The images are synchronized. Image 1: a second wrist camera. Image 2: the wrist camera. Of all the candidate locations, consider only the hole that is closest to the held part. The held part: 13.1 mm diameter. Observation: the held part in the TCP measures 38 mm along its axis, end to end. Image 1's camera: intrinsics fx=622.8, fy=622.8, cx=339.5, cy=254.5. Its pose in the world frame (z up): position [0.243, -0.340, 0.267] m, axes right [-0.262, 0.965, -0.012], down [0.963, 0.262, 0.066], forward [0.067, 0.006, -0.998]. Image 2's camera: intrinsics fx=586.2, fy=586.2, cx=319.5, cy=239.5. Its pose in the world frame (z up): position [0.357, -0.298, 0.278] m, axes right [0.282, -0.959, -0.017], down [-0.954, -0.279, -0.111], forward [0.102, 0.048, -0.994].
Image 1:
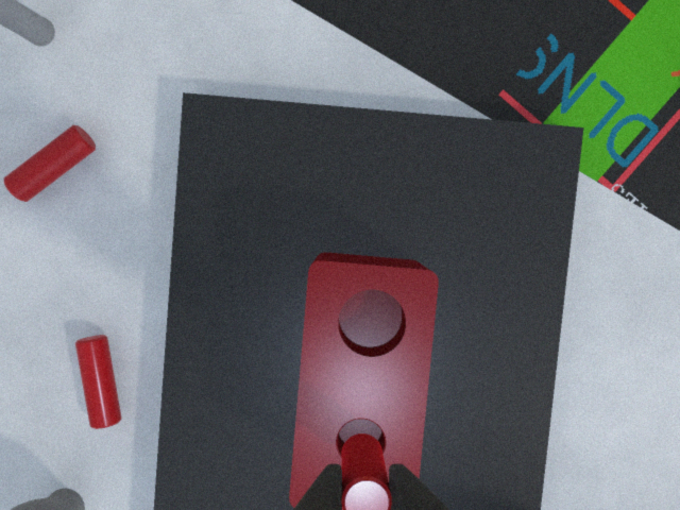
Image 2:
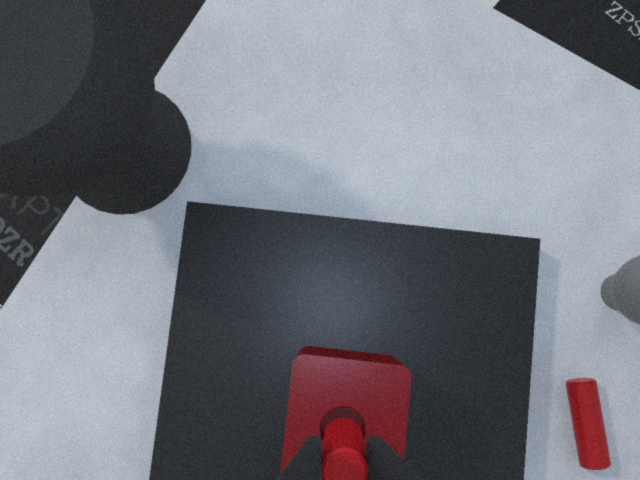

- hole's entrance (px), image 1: (360, 442)
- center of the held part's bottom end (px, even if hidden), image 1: (361, 452)
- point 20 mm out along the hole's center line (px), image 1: (362, 466)
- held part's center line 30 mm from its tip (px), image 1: (365, 490)
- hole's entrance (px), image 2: (342, 430)
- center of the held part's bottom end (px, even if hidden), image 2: (343, 436)
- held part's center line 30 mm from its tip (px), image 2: (344, 463)
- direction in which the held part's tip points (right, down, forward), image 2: [0.03, 0.07, 1.00]
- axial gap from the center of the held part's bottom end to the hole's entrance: 9.1 mm
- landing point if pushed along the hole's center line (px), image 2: (342, 431)
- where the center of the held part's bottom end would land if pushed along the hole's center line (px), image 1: (361, 442)
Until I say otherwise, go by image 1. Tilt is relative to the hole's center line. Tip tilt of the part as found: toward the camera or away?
As found, the tip is tilted 2° away from the camera.
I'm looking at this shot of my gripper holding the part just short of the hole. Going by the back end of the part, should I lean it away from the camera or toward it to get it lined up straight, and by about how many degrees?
Away from the camera, 2°
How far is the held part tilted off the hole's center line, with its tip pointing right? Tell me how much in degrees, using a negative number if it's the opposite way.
-1
